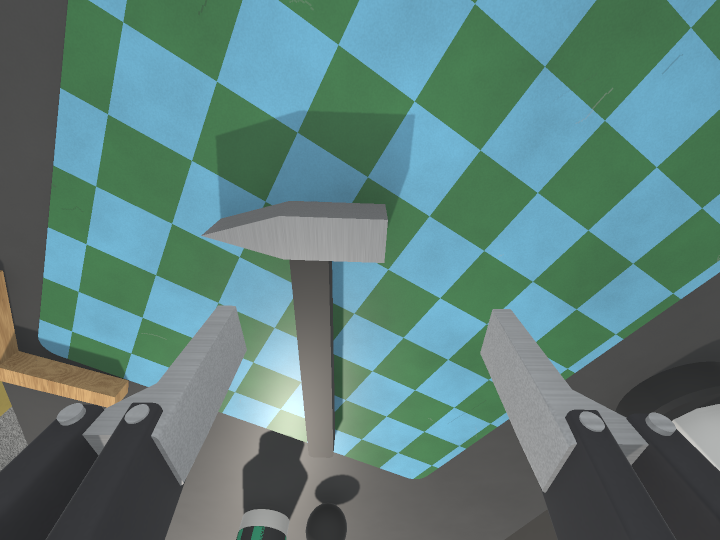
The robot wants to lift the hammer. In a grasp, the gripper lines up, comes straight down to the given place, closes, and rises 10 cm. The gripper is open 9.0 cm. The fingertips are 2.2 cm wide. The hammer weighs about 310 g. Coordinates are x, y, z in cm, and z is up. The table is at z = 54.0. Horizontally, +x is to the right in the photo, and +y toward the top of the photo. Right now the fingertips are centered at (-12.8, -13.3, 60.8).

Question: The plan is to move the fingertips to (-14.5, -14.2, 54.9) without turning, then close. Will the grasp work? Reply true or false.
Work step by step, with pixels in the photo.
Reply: Open fingertips: (252, 268) and (415, 270)
Their height above the table: 0.9 cm
Way in: clear.
The fingers overlap it by 0.8 cm from their tips.
Width at the pads: 2.1 cm
Once gripped, the pads press on it head-on.
Weight: about 310 g
Center of mass: (315, 252), 1.2 cm horizontally from the middle of where it's gripped
The pads can hold that.
Answer: true
